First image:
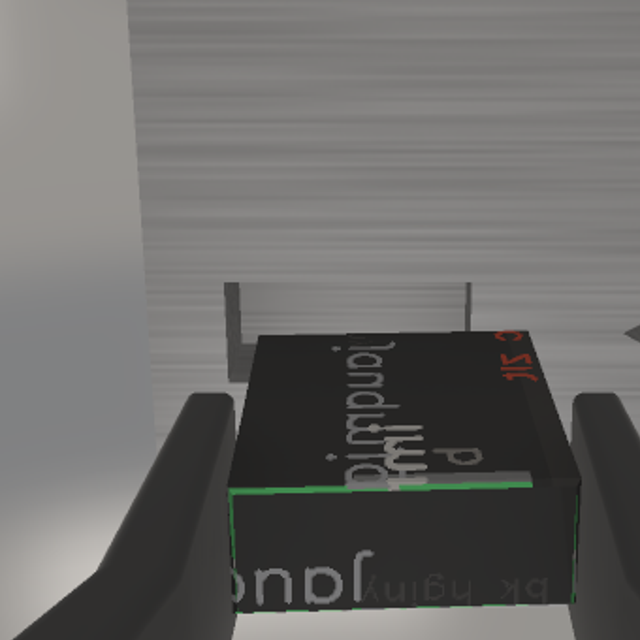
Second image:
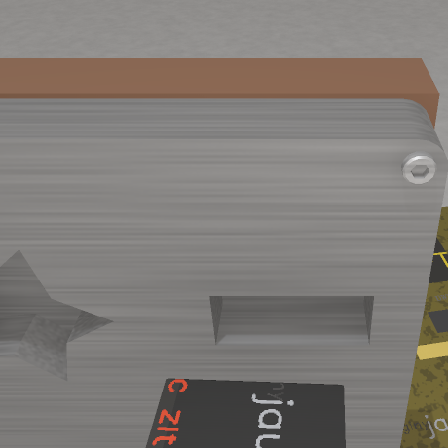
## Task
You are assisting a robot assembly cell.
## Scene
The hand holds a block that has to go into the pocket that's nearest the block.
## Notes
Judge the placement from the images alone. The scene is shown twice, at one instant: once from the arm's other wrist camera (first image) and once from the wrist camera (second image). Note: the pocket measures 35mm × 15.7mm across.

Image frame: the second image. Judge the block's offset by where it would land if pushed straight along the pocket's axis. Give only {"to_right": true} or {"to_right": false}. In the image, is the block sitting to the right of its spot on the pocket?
{"to_right": false}
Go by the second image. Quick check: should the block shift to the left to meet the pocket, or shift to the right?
It should shift to the right.
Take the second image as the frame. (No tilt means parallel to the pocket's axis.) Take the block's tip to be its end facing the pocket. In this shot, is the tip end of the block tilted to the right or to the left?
It's tilted to the right.
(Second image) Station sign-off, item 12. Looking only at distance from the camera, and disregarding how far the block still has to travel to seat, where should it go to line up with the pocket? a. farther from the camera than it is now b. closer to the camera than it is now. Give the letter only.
b
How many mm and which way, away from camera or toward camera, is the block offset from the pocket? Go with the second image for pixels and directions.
2.5 mm away from the camera.
